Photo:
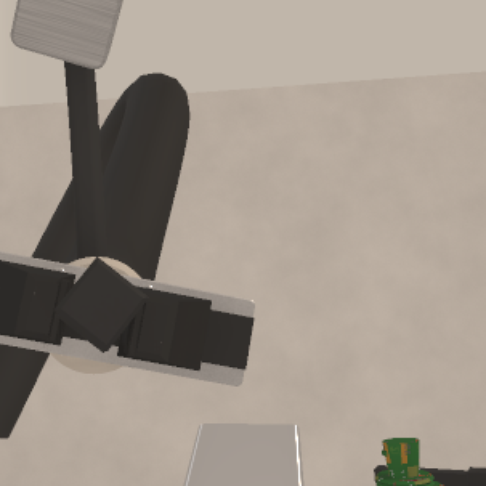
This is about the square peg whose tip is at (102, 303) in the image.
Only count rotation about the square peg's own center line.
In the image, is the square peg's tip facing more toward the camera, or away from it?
Toward

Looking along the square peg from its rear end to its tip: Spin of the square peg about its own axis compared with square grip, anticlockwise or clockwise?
Anticlockwise

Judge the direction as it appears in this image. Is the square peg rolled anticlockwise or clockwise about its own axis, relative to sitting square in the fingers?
Clockwise
